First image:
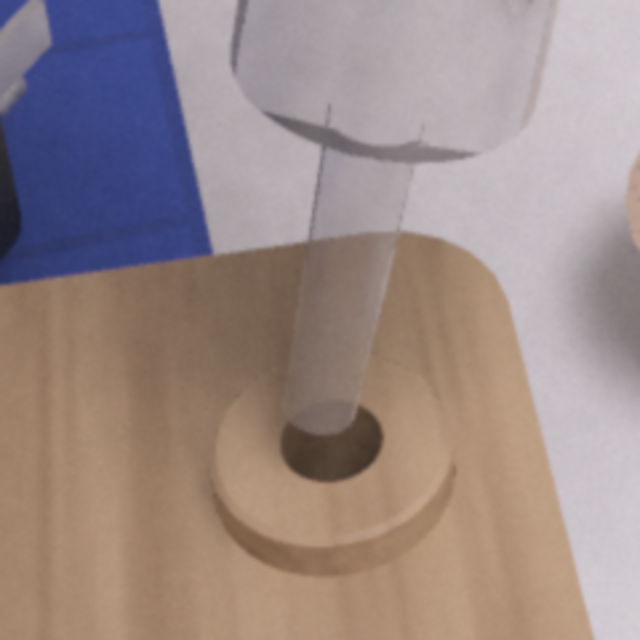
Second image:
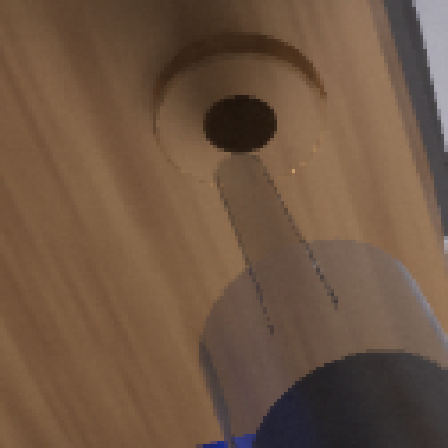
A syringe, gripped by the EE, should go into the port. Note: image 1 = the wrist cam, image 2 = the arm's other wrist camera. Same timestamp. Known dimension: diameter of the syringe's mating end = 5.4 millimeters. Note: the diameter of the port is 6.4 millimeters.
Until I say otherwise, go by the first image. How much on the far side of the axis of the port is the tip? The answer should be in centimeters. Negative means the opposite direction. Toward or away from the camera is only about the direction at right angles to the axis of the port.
-0.15

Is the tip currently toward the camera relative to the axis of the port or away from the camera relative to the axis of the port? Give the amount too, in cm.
Toward, 0.15 cm

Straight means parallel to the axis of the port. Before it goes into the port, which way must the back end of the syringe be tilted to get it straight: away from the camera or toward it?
The back end must be tilted 6° toward the camera.

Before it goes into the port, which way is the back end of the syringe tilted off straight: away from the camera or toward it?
The back end is tilted 6° away from the camera.

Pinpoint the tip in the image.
[319, 409]

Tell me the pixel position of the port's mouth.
[331, 440]

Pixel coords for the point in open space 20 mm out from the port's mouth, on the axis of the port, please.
[308, 204]

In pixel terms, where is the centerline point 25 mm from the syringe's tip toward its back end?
[387, 57]

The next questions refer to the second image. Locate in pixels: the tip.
[240, 174]

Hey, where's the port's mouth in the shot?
[240, 124]

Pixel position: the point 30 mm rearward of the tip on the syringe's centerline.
[335, 385]

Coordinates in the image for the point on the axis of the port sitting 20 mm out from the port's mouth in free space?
[248, 283]

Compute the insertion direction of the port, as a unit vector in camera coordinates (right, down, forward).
[-0.12, -0.59, 0.80]

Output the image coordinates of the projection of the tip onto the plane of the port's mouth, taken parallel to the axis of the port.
[238, 139]

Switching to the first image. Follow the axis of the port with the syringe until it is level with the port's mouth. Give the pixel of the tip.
[324, 461]

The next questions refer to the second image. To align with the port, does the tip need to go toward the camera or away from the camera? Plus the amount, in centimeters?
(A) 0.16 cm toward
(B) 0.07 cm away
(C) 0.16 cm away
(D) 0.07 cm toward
A

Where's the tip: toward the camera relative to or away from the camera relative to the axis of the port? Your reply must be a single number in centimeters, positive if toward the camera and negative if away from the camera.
-0.16
